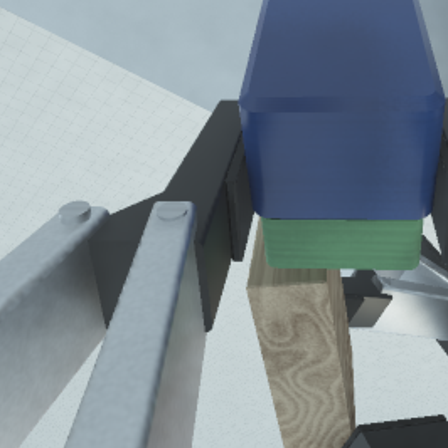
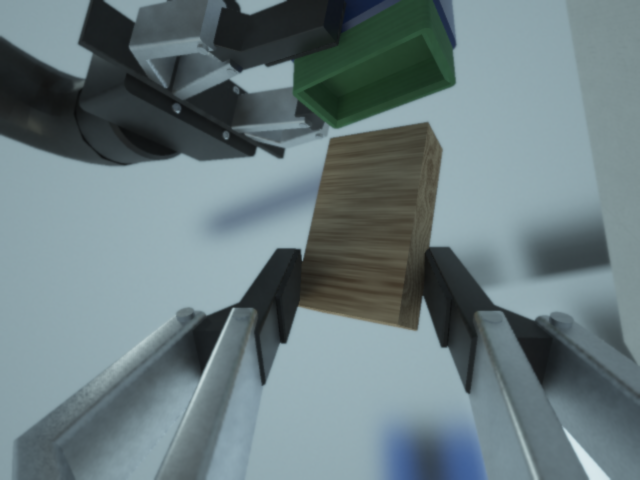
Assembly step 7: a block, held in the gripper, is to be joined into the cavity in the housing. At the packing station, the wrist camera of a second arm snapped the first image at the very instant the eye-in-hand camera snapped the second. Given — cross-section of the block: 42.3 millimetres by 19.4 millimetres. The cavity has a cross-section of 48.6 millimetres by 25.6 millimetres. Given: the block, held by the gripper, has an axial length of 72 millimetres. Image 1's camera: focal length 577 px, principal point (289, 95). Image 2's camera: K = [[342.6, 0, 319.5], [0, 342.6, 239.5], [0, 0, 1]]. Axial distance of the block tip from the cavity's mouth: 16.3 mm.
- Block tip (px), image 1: (291, 228)
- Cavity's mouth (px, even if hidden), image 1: (341, 179)
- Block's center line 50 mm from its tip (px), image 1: (315, 360)
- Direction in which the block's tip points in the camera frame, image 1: [-0.15, -0.90, -0.41]
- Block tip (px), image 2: (384, 142)
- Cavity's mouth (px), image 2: (372, 89)
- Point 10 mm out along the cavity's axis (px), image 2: (372, 111)
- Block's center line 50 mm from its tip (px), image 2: (363, 259)
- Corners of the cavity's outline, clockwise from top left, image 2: (303, 94), (422, 38), (445, 83), (337, 124)
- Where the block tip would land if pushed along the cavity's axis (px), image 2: (383, 107)
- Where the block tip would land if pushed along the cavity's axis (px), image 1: (287, 183)
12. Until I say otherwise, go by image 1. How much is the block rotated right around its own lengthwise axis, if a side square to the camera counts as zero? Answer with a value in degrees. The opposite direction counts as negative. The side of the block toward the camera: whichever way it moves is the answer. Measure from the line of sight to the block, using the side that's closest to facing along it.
-10
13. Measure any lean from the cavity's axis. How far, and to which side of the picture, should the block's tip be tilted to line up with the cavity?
5° to the right
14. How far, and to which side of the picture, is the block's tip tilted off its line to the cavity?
5° to the left
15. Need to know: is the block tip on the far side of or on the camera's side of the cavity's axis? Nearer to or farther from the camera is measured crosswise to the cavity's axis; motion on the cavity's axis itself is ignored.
Camera's side
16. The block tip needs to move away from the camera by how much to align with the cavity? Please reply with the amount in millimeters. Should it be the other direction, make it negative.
1
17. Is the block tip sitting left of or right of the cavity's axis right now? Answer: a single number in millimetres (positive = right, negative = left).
-14
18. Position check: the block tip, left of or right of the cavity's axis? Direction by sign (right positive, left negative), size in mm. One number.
-14
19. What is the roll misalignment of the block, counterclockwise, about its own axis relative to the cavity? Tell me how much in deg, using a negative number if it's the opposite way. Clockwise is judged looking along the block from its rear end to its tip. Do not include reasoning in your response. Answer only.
-1
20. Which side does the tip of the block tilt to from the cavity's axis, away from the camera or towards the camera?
Away
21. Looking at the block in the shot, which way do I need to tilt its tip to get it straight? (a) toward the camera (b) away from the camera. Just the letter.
a
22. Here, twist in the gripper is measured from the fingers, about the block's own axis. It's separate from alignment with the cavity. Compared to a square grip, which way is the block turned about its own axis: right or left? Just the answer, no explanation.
Left
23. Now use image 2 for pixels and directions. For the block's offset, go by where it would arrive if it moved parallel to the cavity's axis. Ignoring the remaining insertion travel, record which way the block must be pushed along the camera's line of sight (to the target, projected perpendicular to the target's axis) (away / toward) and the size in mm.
Toward, 13 mm
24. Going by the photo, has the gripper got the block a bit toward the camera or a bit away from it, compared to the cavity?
A bit away from the camera, 13 mm.
